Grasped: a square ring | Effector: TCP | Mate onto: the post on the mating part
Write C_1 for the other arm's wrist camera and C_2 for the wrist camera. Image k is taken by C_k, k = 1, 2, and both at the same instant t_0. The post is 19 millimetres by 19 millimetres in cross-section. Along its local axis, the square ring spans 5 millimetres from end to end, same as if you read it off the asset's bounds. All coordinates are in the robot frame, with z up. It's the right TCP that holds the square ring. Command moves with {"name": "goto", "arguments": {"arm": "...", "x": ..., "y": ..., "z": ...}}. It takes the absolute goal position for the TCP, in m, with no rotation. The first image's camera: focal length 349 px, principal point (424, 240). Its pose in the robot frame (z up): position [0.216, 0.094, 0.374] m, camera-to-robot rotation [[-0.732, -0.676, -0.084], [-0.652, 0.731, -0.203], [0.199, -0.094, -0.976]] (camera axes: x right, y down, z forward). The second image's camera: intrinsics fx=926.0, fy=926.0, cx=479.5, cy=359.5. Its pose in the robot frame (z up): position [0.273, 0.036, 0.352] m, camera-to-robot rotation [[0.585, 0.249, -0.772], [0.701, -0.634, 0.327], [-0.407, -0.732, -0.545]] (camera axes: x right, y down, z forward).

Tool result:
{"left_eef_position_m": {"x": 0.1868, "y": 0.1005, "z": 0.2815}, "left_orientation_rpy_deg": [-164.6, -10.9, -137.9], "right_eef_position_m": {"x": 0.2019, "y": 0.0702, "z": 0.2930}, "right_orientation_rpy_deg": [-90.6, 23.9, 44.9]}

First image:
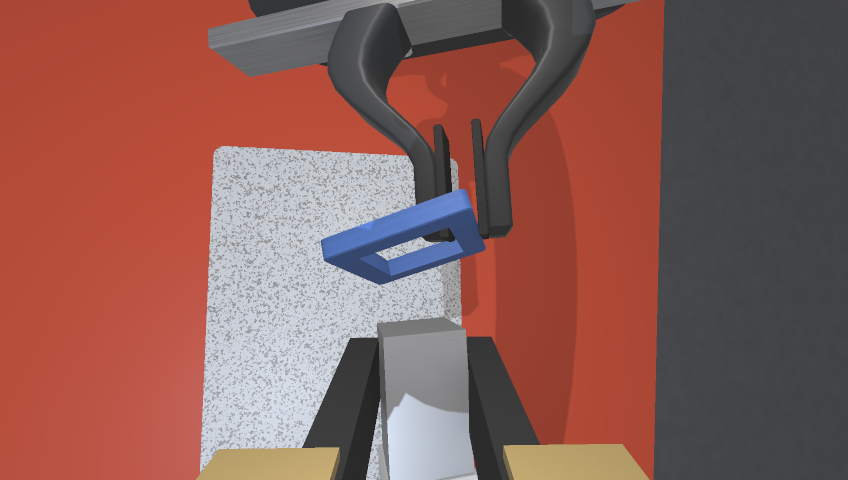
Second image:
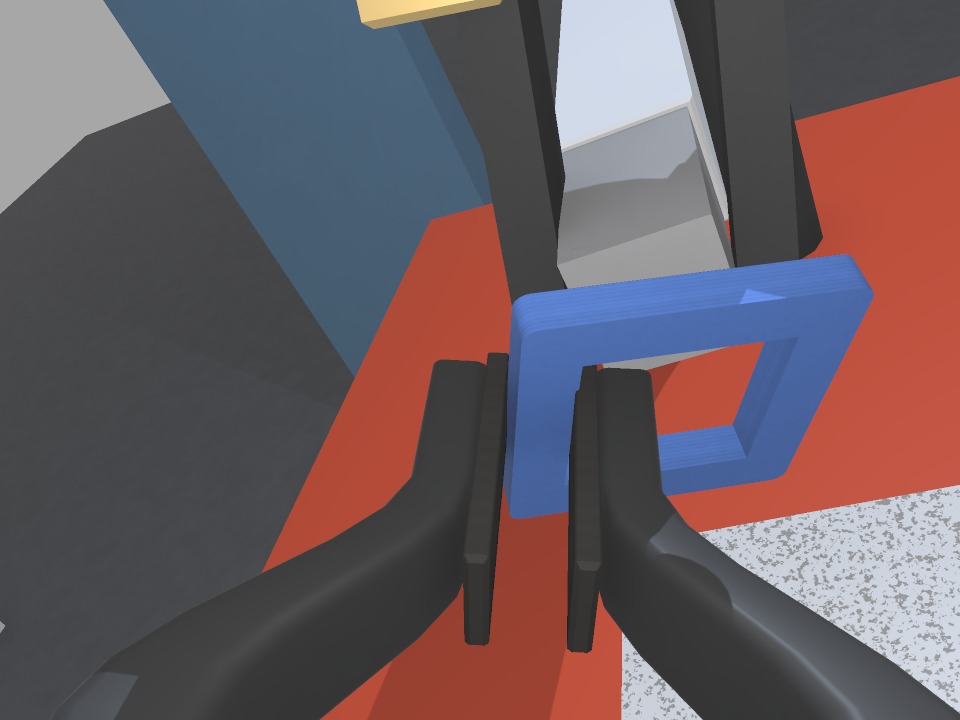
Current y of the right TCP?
0.0702
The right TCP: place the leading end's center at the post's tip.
{"name": "goto", "arguments": {"arm": "right", "x": 0.1895, "y": 0.0829, "z": 0.2905}}
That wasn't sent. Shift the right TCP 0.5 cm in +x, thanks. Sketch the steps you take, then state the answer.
Now at {"x": 0.2019, "y": 0.0702, "z": 0.2930}
Move by {"x": 0.0050, "y": 0.0000, "z": 0.0000}
x: 0.2019 + 0.0050 = 0.2069
y: 0.0702 + 0.0000 = 0.0702
z: 0.2930 + 0.0000 = 0.2930
So: {"name": "goto", "arguments": {"arm": "right", "x": 0.2069, "y": 0.0702, "z": 0.2930}}
